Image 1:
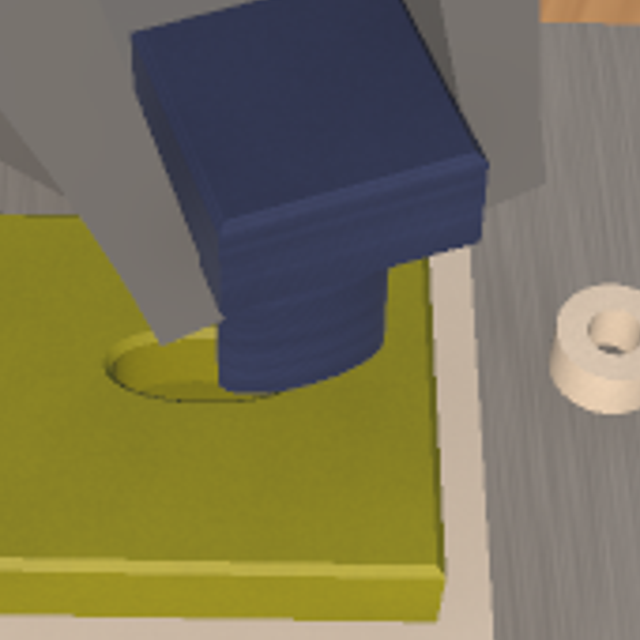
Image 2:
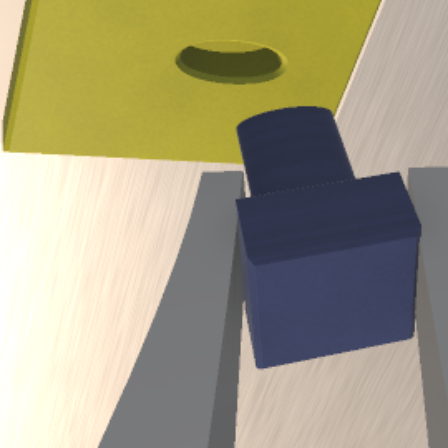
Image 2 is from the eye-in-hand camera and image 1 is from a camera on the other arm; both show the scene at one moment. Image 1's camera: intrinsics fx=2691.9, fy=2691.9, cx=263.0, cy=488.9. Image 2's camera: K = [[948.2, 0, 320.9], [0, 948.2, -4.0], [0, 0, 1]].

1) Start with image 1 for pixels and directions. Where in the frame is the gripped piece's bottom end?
(301, 359)
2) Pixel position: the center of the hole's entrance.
(204, 365)
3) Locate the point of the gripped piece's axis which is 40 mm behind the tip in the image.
(306, 121)
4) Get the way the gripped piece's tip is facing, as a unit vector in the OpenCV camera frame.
[0.00, 0.54, 0.84]
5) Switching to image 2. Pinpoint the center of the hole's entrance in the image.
(232, 62)
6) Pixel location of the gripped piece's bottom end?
(284, 121)
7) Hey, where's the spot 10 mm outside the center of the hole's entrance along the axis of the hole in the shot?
(242, 94)
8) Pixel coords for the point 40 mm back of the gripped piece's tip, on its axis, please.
(331, 281)
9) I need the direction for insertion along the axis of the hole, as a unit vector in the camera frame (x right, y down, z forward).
[-0.26, -0.55, 0.79]
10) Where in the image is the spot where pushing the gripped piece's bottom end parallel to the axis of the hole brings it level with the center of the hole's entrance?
(273, 90)
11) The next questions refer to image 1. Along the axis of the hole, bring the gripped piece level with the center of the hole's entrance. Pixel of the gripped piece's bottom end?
(296, 410)
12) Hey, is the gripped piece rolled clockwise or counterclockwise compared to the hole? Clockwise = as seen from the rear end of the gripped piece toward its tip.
Counterclockwise
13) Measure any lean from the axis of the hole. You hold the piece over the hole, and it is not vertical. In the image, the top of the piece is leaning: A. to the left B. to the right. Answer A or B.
A
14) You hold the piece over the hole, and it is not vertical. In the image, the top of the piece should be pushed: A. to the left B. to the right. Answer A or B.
B
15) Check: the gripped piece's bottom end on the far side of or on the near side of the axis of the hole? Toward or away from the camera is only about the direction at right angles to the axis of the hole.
Near side
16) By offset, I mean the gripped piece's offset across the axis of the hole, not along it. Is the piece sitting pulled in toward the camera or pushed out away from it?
Pulled in toward the camera, 5.3 mm.
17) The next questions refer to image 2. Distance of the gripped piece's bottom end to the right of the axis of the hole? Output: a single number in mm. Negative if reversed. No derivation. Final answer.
6.0
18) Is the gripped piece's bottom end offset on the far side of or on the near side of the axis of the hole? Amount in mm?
Far side, 10.5 mm
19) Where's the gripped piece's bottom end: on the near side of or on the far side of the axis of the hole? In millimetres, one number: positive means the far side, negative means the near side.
10.5
